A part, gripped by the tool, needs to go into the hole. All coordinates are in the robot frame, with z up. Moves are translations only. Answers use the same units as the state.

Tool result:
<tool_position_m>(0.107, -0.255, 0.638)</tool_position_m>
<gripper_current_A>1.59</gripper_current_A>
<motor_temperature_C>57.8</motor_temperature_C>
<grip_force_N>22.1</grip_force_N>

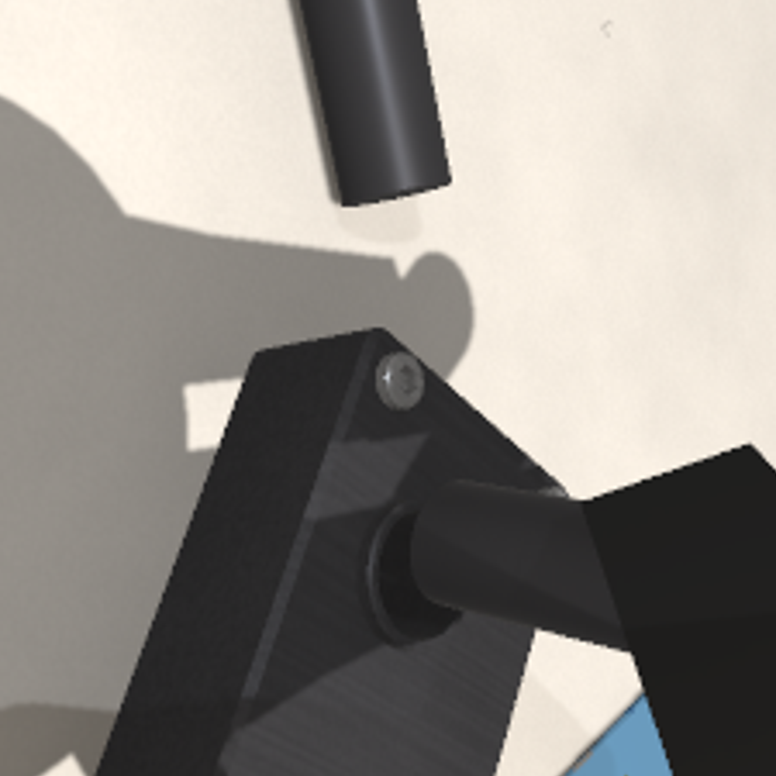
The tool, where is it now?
(0.107, -0.255, 0.638)
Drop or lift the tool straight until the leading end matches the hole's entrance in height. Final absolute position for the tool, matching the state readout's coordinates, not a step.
(0.107, -0.255, 0.635)
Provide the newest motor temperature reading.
57.8 C
